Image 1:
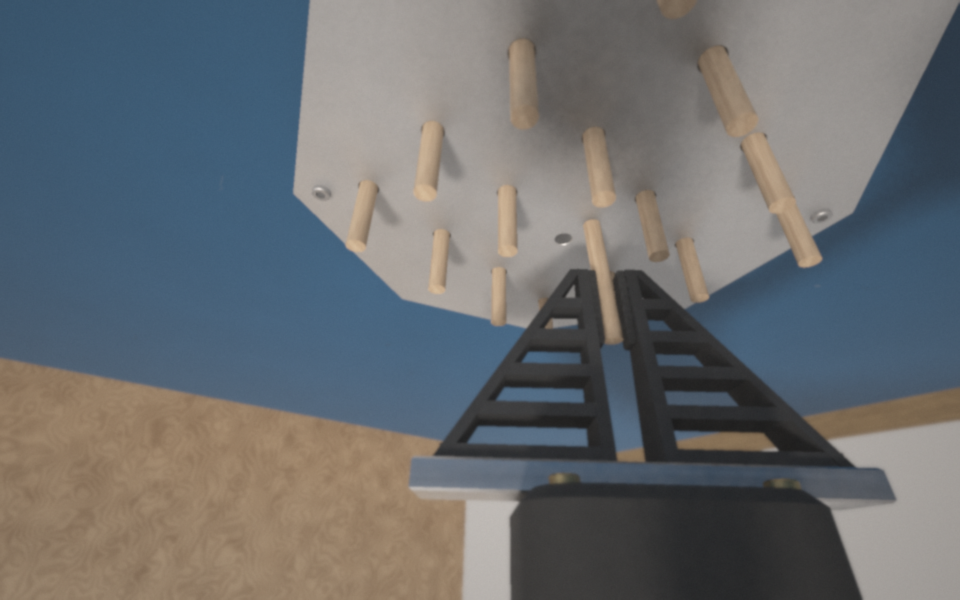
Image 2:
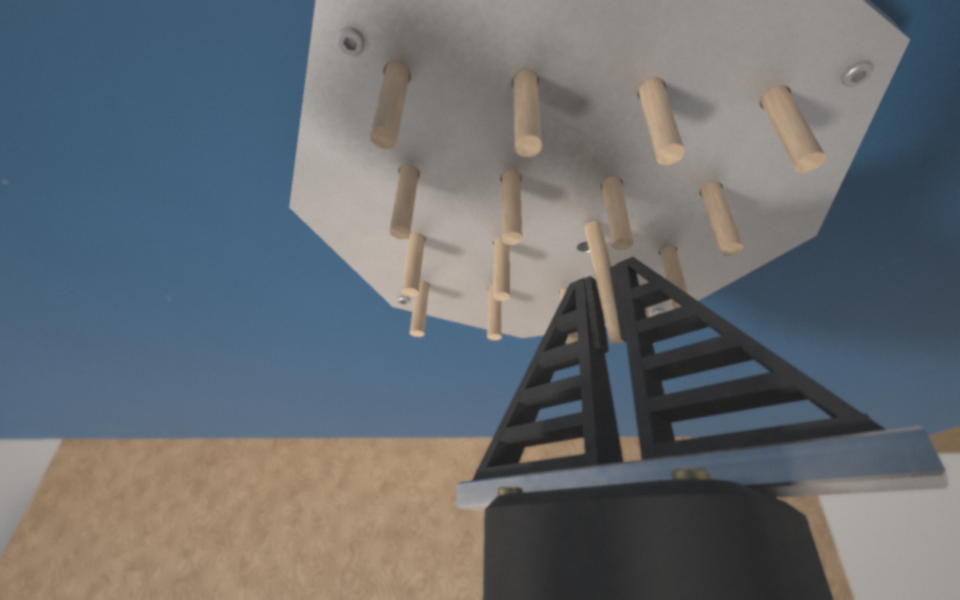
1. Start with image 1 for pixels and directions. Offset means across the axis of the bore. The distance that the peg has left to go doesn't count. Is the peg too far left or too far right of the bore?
right

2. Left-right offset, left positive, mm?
-8 mm

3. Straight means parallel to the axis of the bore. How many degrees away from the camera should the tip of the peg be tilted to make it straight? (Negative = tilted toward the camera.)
3°

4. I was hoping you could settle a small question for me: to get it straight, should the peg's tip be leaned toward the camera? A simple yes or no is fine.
No

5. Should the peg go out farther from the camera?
Yes

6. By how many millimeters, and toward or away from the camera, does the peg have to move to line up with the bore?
5 mm away from the camera.

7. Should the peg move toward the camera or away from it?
away

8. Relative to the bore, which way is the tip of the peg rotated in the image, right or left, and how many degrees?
Left, 2 degrees

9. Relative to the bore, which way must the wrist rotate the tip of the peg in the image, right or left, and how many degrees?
Right, 2 degrees

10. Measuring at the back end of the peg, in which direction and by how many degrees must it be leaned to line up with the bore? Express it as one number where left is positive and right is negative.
+2°
